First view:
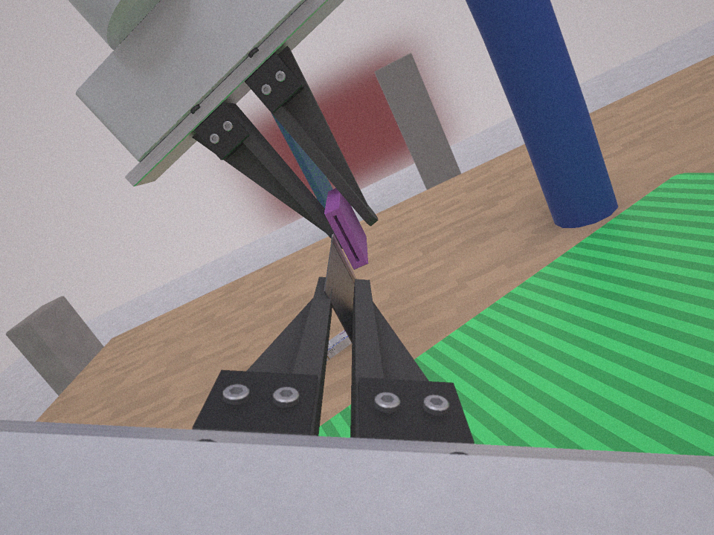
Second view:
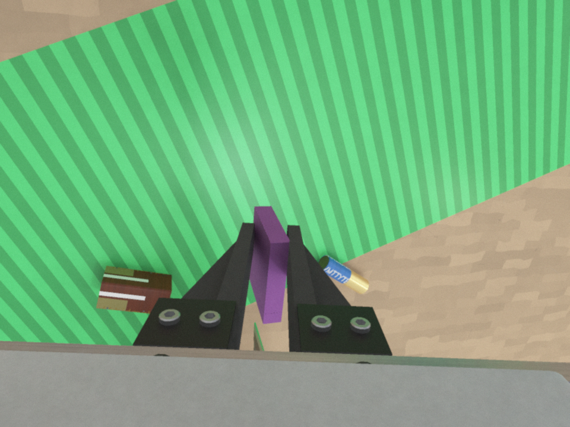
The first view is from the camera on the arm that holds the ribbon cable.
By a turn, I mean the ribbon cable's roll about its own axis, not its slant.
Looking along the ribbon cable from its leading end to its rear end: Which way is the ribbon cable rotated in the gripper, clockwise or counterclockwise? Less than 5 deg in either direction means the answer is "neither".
Clockwise
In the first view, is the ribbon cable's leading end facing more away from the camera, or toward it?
Away
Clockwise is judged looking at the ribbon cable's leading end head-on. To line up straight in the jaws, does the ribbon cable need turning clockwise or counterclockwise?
Counterclockwise
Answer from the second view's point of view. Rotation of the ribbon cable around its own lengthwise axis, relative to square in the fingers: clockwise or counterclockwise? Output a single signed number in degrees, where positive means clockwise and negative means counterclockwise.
29
